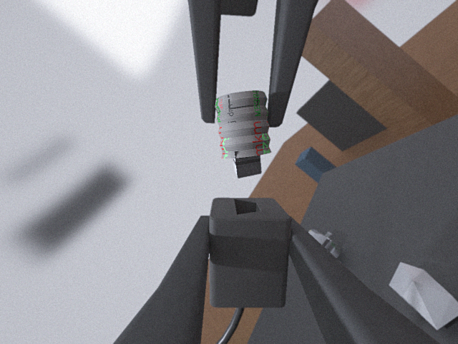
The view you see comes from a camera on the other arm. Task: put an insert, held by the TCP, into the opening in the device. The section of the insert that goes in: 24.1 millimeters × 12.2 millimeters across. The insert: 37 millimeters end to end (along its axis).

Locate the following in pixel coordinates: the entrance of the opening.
(247, 205)

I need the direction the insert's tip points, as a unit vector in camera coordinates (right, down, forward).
[0.12, 0.98, 0.17]

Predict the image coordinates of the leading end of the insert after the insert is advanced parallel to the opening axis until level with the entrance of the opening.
(246, 205)

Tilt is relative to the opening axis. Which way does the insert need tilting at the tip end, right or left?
Left

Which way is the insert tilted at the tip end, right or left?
Right

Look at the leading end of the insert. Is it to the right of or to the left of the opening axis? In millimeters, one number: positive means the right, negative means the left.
-0.3
